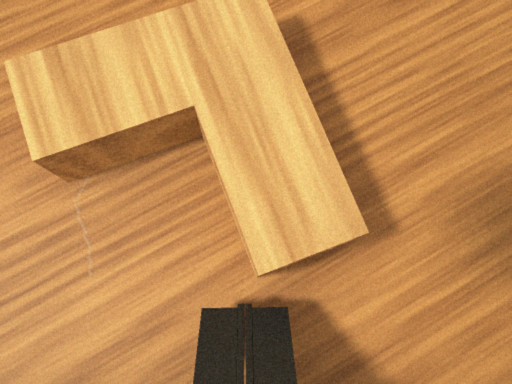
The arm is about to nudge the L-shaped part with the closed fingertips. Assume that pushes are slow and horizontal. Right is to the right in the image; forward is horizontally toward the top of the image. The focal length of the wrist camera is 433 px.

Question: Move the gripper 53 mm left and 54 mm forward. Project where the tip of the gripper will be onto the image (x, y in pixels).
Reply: [58, 120]

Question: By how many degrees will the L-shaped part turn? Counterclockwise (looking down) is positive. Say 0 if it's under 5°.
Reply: -46
